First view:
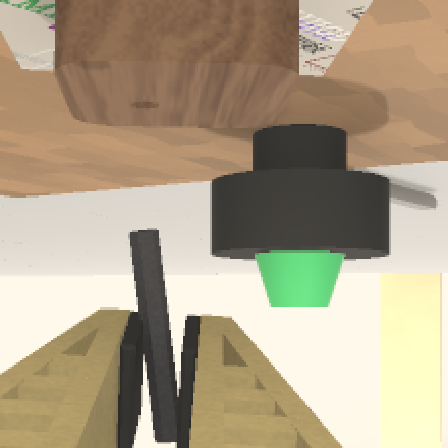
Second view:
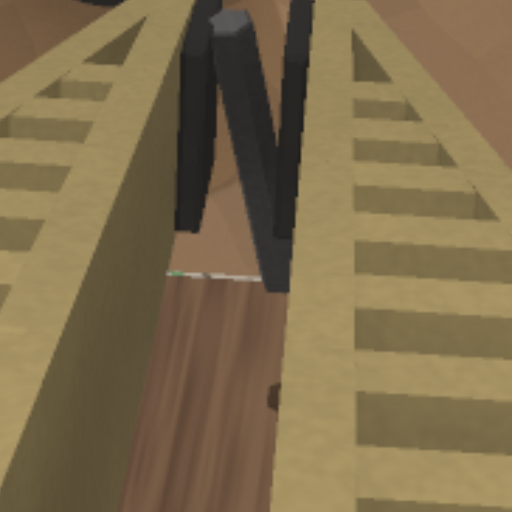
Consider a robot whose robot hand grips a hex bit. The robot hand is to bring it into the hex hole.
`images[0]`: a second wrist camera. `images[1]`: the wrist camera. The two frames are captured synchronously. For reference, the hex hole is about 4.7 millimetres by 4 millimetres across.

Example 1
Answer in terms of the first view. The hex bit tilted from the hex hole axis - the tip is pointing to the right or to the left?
Left

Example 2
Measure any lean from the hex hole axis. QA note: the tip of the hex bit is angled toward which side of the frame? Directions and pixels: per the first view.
Left

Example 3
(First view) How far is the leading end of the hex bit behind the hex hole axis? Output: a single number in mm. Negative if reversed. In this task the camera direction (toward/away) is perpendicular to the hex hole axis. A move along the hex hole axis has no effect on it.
-0.1

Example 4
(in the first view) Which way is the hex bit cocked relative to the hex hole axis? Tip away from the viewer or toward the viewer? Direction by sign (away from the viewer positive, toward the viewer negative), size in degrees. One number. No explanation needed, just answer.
-3

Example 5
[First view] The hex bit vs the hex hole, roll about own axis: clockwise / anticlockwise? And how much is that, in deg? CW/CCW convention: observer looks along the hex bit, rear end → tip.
Anticlockwise, 23 degrees
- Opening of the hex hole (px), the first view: (144, 104)
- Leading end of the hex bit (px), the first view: (143, 230)
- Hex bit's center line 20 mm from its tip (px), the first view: (160, 366)
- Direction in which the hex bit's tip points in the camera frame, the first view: [-0.12, -0.99, -0.02]
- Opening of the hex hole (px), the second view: (287, 397)
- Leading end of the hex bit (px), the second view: (282, 280)
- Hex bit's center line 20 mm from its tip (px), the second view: (249, 120)
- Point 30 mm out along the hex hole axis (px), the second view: (279, 196)
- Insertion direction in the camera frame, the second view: [0.01, 0.80, 0.60]
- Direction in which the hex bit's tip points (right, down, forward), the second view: [0.13, 0.83, 0.54]
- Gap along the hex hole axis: 18.5 mm
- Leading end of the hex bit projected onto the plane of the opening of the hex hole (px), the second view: (287, 398)
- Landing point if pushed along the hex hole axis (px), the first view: (144, 104)

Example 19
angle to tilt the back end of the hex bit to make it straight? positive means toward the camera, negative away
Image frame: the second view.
+5°

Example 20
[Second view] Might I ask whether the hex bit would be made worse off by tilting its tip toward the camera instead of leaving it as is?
Yes
